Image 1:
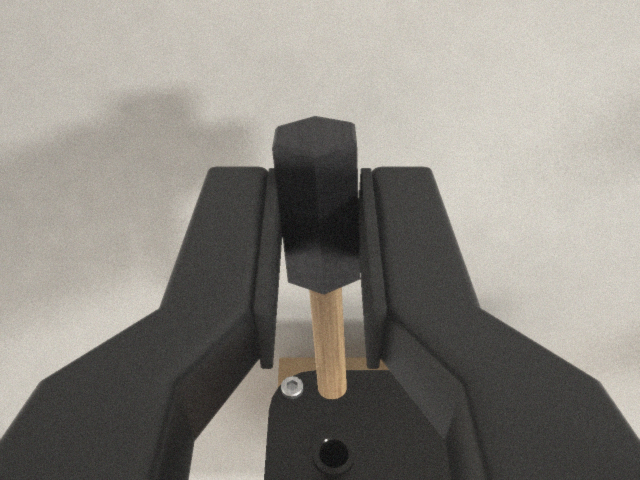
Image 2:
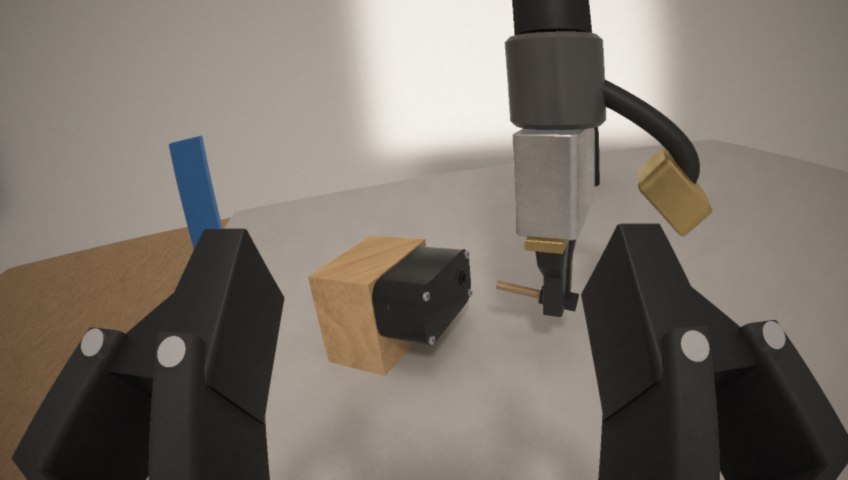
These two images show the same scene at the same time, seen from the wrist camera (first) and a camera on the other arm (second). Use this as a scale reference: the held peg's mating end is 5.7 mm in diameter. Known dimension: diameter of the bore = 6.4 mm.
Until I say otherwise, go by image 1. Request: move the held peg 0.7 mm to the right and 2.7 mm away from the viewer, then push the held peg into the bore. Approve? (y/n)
No. That move goes the wrong way. Swing the held peg's back end 4° to the right and 10° toward the viewer, pivoting on its leading end. Shift the held peg 0.7 mm to the right and 2.7 mm toward the viewer. Then guide it straight in.
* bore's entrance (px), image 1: [333, 452]
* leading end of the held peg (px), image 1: [332, 387]
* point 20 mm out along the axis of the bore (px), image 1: [335, 408]
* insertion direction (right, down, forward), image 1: [0.00, 0.70, 0.71]
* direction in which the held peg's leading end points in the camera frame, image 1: [0.06, 0.82, 0.57]
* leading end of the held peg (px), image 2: [497, 284]
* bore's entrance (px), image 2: [463, 278]
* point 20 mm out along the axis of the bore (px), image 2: [491, 280]
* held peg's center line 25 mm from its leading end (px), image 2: [533, 292]
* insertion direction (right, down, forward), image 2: [-0.89, -0.06, 0.46]
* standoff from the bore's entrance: 23.4 mm
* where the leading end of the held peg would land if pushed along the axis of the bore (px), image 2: [464, 281]
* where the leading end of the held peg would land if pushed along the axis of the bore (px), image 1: [331, 440]
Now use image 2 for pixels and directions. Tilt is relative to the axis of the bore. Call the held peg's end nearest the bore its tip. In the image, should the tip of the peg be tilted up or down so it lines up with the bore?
down
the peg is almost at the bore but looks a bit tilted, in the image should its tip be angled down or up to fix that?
its tip should be angled down.
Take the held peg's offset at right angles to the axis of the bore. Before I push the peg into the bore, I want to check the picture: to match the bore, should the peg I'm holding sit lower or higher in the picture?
higher
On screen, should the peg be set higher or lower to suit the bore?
higher
